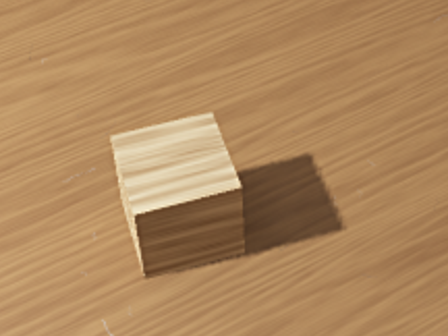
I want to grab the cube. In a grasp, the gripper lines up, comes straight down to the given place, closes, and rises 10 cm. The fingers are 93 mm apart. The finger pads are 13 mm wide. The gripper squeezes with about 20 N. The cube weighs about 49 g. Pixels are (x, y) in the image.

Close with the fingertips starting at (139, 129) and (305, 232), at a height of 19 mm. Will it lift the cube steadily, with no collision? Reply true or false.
false
